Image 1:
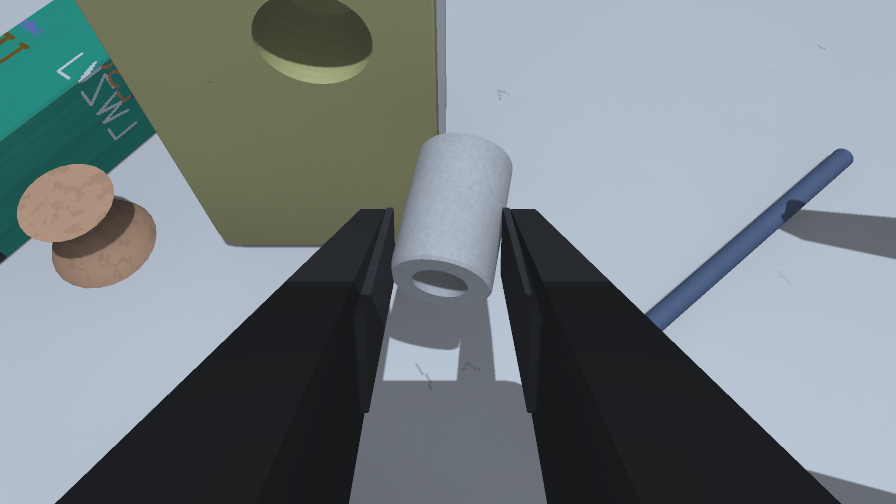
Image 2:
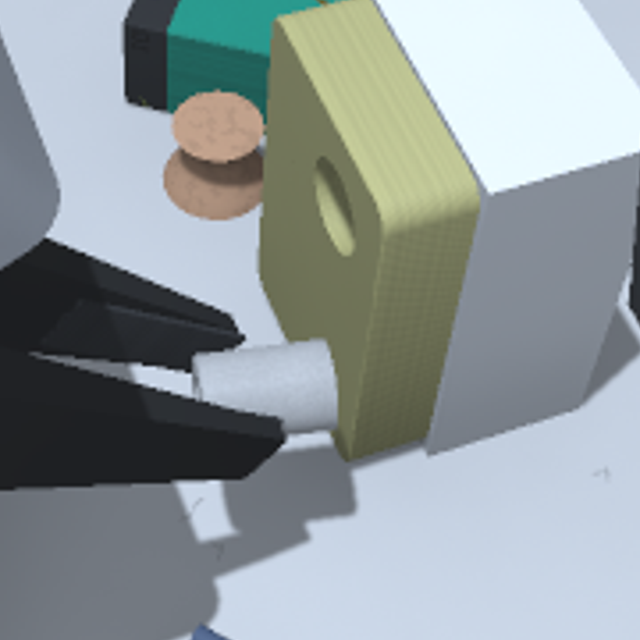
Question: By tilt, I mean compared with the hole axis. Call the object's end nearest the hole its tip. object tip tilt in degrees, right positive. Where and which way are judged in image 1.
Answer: 11
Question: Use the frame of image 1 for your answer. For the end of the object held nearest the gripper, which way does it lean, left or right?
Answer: left
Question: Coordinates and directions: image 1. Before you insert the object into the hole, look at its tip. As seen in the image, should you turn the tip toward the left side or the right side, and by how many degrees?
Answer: The left side, 11 degrees
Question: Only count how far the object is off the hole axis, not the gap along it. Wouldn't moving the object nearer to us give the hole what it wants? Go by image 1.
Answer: Yes
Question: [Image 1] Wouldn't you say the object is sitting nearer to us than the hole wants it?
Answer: No
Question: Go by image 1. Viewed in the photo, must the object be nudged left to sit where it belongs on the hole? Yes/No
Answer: Yes
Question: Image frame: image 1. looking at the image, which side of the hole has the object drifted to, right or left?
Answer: right
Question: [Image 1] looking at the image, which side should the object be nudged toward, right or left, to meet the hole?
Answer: left
